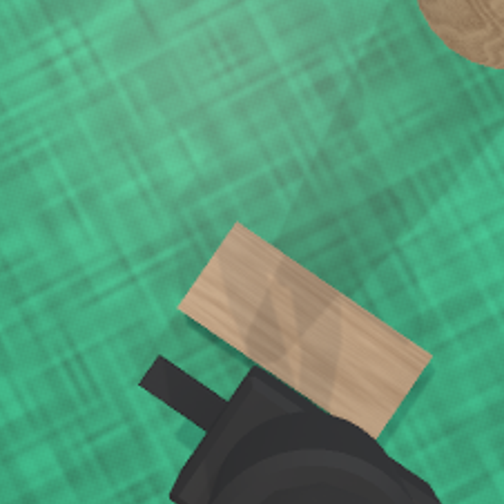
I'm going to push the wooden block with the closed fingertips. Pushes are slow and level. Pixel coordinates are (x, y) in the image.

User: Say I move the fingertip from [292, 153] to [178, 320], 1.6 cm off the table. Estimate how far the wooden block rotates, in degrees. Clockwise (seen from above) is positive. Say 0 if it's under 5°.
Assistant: -43
